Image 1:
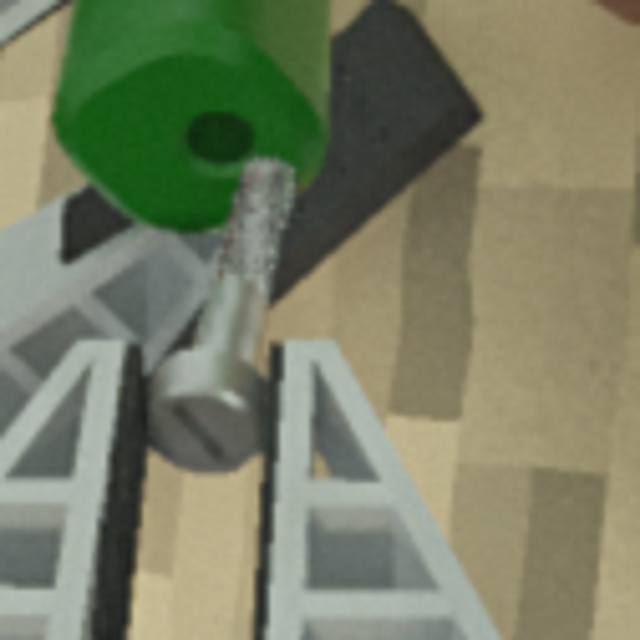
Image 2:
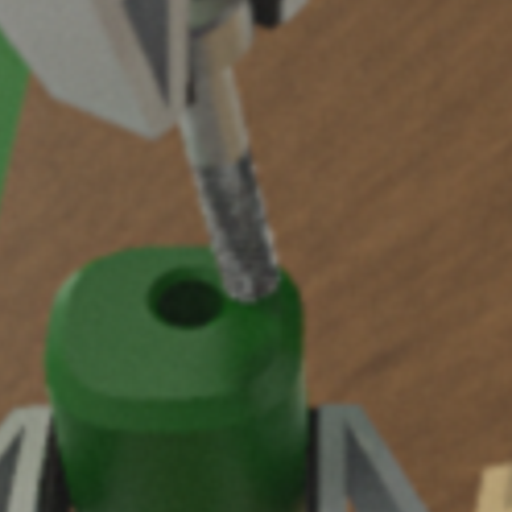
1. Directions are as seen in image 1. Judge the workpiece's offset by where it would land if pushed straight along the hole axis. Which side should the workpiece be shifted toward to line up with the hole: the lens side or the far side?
the lens side
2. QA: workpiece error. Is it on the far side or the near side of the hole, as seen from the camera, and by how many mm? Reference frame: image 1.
Far side, 2.4 mm
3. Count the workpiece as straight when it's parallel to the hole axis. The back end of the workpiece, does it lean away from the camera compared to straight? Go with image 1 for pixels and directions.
No
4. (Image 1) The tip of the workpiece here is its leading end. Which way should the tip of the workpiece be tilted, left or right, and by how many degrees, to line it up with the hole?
Left, 7 degrees
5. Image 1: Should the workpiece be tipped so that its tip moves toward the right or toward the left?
Its tip should move toward the left.
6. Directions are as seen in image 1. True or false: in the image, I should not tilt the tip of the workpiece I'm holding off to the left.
False
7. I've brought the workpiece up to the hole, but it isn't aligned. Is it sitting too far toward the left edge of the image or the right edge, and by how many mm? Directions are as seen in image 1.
The right edge, 3.7 mm
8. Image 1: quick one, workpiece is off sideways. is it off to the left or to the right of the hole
to the right
